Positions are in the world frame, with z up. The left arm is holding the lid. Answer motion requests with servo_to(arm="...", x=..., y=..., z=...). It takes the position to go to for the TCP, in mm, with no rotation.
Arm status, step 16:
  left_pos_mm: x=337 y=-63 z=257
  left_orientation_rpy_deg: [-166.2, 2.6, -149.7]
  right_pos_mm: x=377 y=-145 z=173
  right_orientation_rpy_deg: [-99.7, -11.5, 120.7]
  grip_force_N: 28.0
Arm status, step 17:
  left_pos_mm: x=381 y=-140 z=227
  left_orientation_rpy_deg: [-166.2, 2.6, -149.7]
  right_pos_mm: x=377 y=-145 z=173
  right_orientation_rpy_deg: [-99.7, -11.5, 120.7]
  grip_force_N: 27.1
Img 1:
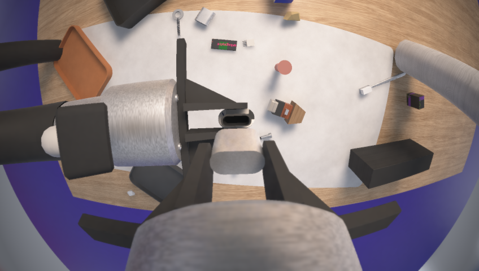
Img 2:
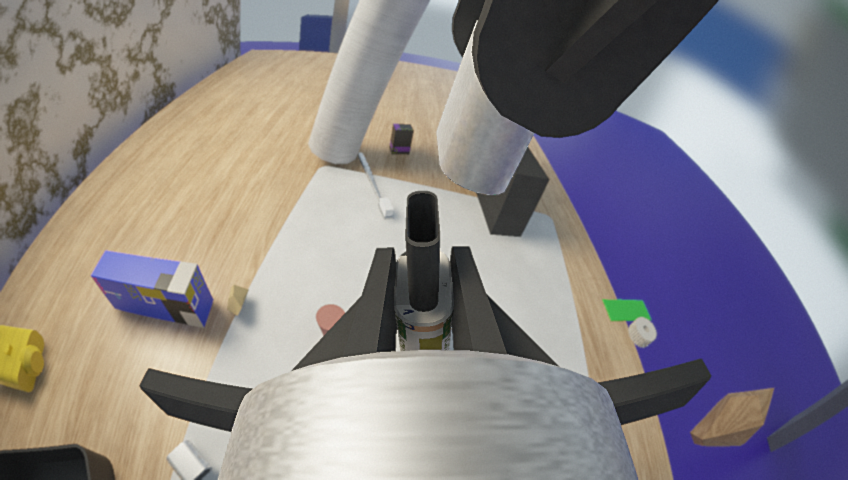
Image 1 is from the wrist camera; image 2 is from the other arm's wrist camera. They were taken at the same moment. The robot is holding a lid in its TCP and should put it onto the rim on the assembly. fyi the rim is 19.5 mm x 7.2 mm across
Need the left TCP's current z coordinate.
227
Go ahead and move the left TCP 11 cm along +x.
servo_to(arm="left", x=491, y=-140, z=227)
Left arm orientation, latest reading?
[-166.2, 2.6, -149.7]
